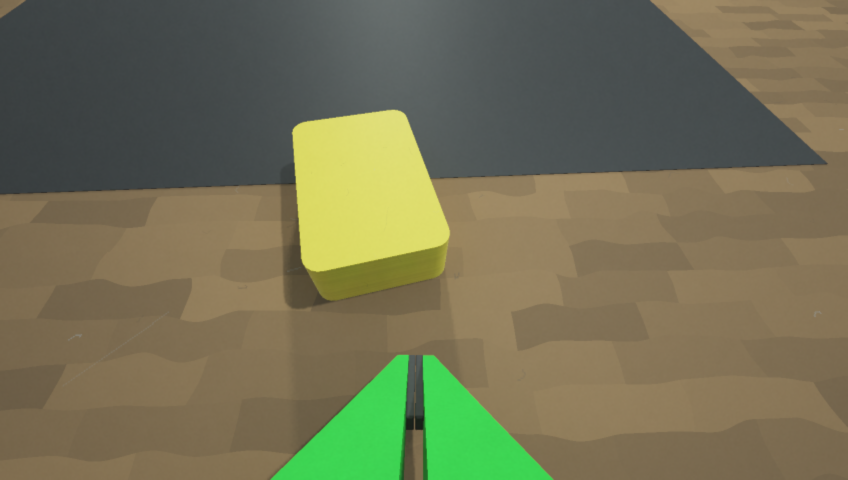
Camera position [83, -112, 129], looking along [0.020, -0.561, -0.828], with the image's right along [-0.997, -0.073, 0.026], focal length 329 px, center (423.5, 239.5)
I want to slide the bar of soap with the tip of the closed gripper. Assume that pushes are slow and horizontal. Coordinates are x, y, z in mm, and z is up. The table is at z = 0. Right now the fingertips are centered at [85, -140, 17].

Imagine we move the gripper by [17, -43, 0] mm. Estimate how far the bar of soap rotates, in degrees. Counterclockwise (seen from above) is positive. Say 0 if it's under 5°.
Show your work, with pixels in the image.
The push goes from [415, 359] to [382, 246].
In the image, it goes mostly up.
The center of mass is at [366, 195]. Projected to the push's height, it's at [365, 189].
The push's line passes through the center of mass.
Pushing up, through the center of mass, slides it with almost no turn.
Answer: 0

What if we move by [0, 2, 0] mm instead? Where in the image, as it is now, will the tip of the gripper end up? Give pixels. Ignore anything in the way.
[415, 367]
